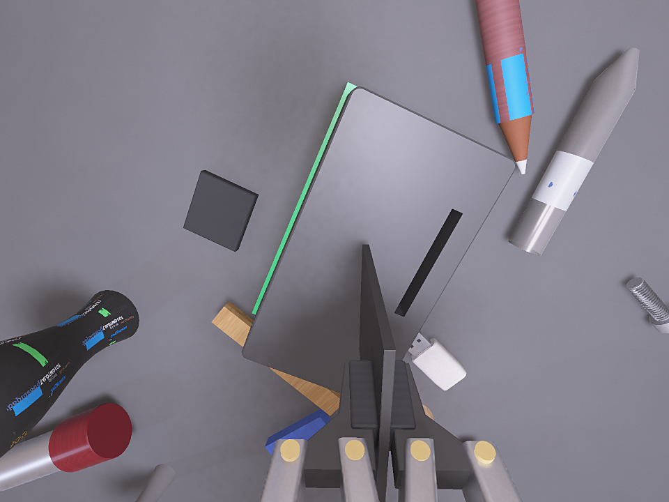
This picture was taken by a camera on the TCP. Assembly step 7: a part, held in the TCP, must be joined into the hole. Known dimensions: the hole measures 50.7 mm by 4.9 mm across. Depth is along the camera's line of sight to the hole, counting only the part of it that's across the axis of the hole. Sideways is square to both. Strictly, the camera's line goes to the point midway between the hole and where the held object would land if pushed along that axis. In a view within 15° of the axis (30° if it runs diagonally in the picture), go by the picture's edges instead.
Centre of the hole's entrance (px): [426, 265]
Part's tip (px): [363, 299]
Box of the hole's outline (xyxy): [393, 208, 463, 317]
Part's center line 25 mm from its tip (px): [368, 330]
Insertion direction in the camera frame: [0.01, -0.34, 0.94]
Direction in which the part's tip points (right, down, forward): [0.01, -0.34, 0.94]
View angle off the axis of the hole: 25°
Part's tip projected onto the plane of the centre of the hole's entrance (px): [363, 295]
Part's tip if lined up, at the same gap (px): [428, 268]
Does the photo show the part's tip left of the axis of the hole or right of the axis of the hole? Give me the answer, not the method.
Left
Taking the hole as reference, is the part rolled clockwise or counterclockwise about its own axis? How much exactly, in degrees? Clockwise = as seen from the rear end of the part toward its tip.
23° counterclockwise
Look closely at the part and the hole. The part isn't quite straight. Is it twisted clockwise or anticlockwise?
anticlockwise
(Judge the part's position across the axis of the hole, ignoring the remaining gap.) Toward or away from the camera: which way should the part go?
Toward the camera
